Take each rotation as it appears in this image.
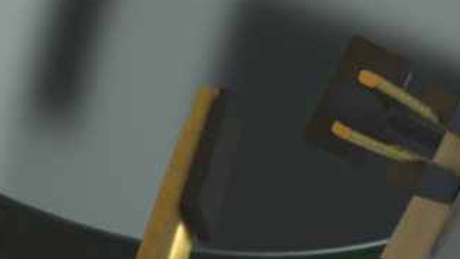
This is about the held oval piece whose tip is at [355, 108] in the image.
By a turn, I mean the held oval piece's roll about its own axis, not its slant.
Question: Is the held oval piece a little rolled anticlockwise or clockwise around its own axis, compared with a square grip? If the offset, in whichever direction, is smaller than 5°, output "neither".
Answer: neither
